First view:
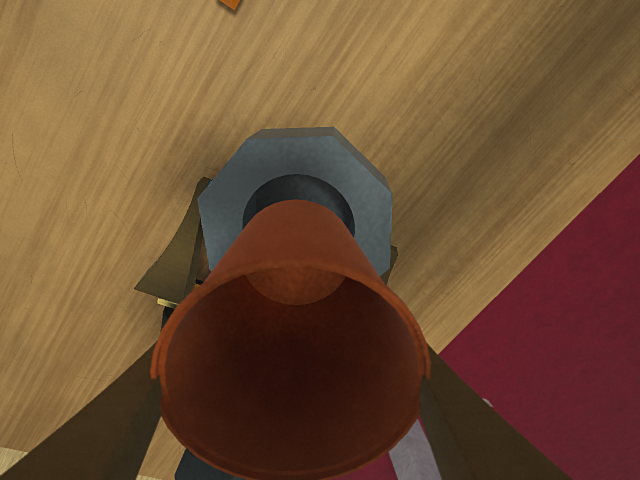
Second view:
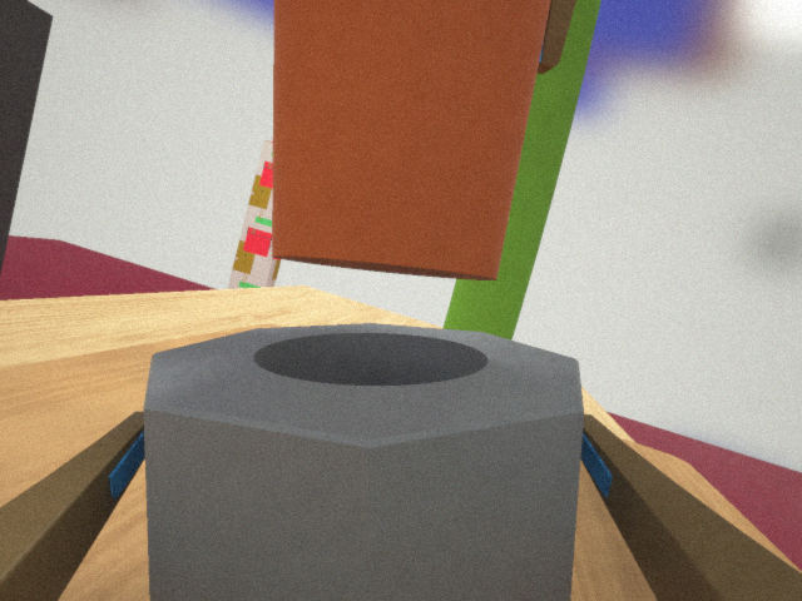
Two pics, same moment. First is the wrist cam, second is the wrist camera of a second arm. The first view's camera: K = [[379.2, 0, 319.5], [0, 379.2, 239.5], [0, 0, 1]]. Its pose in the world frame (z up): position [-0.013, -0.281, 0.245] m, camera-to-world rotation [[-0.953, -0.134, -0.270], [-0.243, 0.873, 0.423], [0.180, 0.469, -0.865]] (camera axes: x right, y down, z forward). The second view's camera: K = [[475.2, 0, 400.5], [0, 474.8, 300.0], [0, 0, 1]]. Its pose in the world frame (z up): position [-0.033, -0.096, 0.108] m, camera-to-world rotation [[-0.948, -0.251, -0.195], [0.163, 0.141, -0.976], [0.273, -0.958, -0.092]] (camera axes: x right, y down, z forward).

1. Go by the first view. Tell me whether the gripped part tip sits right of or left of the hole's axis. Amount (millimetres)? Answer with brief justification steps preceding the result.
Leading end at (296, 255), hole at (298, 229)
Gap along the axis ≈ 20.2 mm
Pushed straight in, it lands at (301, 237)
Its miss has a component of 4.6 px right
Scale that way ≈ 2.08 px/mm
Offset = 4.6 / 2.08 = 2.2 mm
So: 2.2 mm right
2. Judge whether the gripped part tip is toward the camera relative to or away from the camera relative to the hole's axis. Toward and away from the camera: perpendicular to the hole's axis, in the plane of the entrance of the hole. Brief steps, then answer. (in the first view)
The first view: leading end at (296, 255), hole at (298, 229)
The second view: leading end at (385, 269), hole at (372, 353)
Let g be the gap along the axis, d the offset away from the first view's camera, and s the offset to the right in the first view
s ≈ 2.2 mm
In the first view it looks 10.9 mm out along the axis: 0.39 g + 0.92 d - 0.01 s = 10.9
In the second view it looks 19.0 mm out along the axis: 0.98 g - 0.22 d + 0.02 s = 19.0
Solving: g = 20.1 mm, d = 3.4 mm
So: away
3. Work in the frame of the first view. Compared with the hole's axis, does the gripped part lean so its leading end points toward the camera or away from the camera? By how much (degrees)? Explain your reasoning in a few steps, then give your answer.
Leading end at (296, 255)
50 mm back along its center line: (295, 318)
If it were straight, that would be at (279, 324)
The difference has a component of 9.4 px toward the camera
At about 2.64 px/mm, that's 9.4 / 2.64 = 3.6 mm
Its rear end leans asin(3.6 / 50) = 4° that way, so its leading end points away from the camera
So: 4 degrees away
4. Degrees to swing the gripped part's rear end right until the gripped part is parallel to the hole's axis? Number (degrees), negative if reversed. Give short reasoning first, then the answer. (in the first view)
Leading end at (296, 255)
50 mm back along its center line: (295, 318)
If it were straight, that would be at (279, 324)
The difference has a component of 13.8 px right
At about 3.19 px/mm, that's 13.8 / 3.19 = 4.3 mm
Its rear end leans asin(4.3 / 50) = 5° that way, so its leading end points left
So: -5
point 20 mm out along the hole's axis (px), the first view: (293, 247)
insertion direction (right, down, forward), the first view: [0.05, -0.40, 0.92]
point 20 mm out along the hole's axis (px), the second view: (374, 269)
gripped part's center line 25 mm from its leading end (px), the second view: (396, 159)
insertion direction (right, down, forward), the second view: [-0.03, 0.99, 0.11]
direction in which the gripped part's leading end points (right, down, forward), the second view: [-0.10, 0.99, 0.03]
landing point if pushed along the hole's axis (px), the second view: (383, 356)
